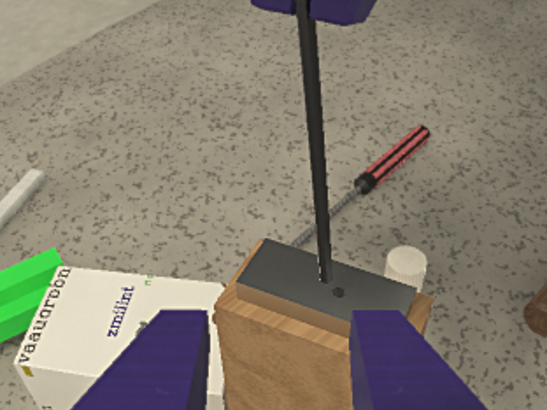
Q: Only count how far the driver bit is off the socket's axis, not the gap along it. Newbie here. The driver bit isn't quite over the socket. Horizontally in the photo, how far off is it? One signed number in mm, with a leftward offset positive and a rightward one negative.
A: +3 mm

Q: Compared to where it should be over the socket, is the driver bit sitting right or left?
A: left

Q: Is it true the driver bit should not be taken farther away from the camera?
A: No

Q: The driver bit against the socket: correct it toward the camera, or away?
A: away

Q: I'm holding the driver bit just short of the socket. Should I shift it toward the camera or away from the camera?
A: I should shift it away from the camera.

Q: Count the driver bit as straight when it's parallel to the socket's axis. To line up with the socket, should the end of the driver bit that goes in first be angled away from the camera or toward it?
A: toward

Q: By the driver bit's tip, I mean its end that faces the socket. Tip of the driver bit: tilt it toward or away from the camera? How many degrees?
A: Toward, 4°

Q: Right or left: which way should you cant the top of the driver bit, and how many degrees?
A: Right, 5 degrees

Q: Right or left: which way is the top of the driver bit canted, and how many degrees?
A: Left, 5 degrees

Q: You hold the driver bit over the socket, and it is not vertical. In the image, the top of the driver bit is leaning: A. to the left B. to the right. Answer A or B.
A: A
